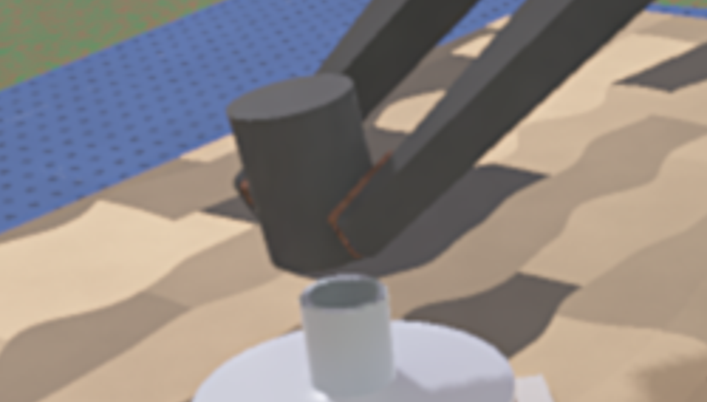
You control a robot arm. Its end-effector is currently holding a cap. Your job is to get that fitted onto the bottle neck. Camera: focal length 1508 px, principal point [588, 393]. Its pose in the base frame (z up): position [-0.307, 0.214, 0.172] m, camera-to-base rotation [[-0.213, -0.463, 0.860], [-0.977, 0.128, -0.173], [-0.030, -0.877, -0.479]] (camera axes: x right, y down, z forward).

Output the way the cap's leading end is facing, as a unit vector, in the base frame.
[-0.02, -0.14, -0.99]
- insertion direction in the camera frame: [0.03, 0.88, 0.48]
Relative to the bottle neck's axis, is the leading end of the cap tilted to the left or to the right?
right
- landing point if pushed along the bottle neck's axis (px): [336, 296]
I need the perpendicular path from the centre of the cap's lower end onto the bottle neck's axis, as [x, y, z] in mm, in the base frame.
[1.1, -1.3, 0.0]
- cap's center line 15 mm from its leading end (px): [309, 170]
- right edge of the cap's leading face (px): [390, 232]
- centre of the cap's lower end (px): [330, 246]
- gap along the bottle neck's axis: 10 mm
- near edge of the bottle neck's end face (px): [345, 311]
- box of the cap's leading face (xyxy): [270, 221, 390, 273]
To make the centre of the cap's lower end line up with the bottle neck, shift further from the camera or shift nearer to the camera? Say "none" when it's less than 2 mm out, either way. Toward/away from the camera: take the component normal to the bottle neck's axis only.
none
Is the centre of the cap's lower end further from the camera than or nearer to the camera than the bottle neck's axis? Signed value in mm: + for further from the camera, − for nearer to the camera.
-1
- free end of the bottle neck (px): [343, 293]
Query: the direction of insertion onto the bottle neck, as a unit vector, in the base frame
[0.00, 0.00, -1.00]
